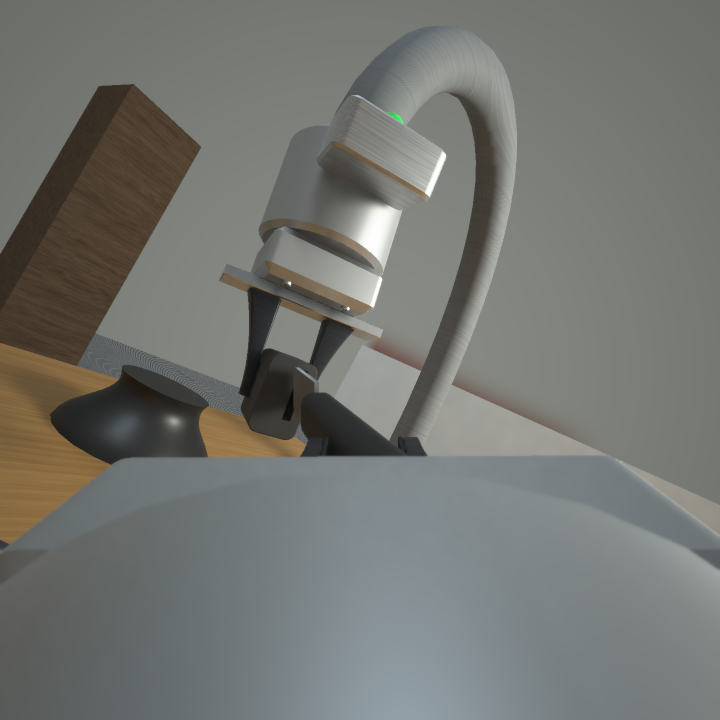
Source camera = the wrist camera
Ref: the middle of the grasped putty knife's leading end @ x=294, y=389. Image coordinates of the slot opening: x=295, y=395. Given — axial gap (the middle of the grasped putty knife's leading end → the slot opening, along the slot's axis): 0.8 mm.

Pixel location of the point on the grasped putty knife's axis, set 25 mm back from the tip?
x=303, y=399
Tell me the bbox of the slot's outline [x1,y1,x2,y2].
[281, 368, 308, 421]
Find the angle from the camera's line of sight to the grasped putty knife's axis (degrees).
14°
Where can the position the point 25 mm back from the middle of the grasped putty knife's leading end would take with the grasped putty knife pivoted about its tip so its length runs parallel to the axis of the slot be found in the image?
x=307, y=399
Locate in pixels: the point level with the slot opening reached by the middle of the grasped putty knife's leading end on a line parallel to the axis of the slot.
x=294, y=389
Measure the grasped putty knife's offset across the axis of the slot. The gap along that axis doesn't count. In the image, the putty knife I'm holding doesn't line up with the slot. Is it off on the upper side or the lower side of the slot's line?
upper
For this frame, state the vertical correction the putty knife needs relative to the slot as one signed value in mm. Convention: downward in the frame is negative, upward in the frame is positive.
-3.2 mm
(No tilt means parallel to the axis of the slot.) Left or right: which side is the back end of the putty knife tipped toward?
Left
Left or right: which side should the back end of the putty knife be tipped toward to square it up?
Right
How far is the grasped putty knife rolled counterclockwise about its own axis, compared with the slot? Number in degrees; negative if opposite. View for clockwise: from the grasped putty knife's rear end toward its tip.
+21
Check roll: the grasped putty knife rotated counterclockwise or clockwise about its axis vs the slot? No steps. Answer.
Counterclockwise
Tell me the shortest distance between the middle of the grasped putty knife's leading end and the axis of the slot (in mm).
3.2 mm
